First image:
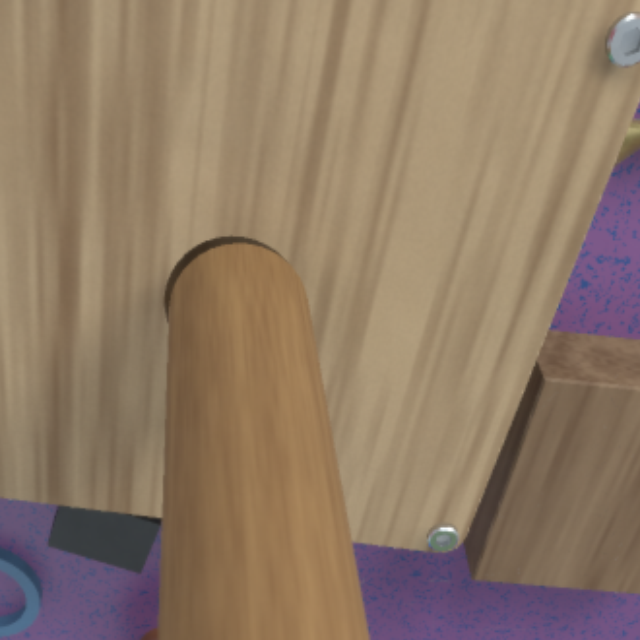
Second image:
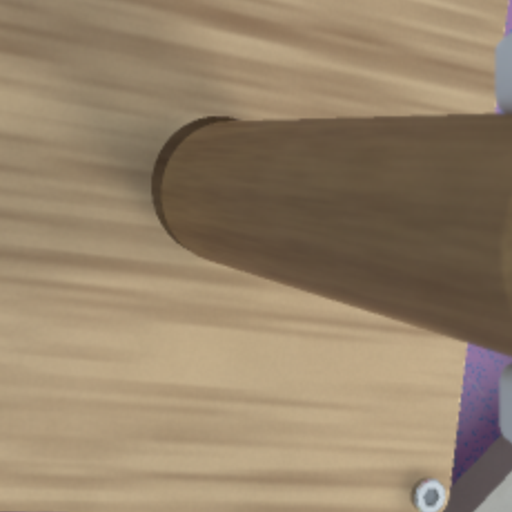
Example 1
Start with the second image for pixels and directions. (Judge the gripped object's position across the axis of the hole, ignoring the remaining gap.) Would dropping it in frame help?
No
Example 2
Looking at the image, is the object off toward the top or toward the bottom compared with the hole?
It's off toward the bottom of the image.
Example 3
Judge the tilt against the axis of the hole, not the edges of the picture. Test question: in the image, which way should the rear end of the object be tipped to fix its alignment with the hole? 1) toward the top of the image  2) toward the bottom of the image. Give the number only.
1
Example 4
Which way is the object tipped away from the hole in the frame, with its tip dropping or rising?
rising
